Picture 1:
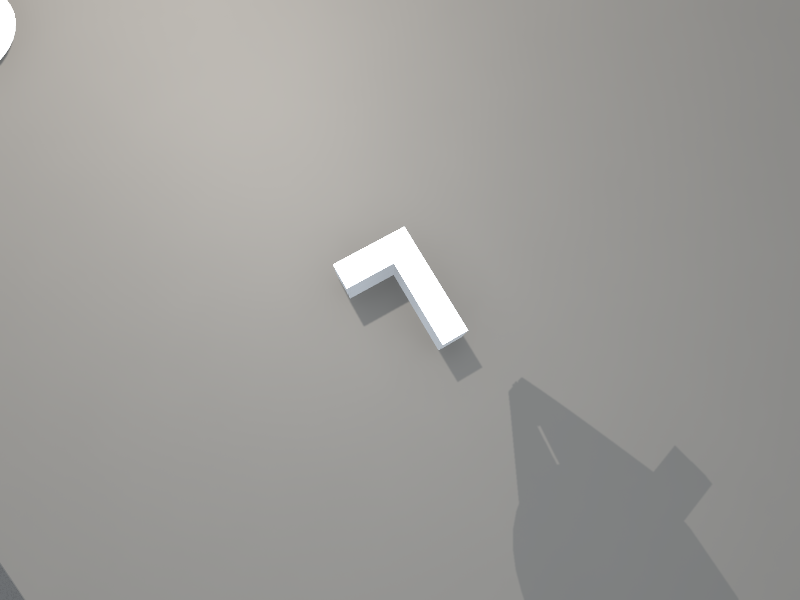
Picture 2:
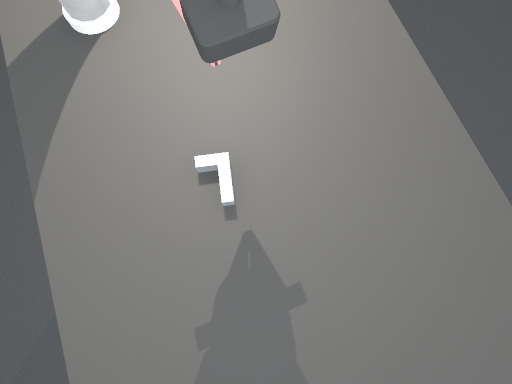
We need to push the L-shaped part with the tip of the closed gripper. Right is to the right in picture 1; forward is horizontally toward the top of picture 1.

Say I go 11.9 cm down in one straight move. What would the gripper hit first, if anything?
Nothing
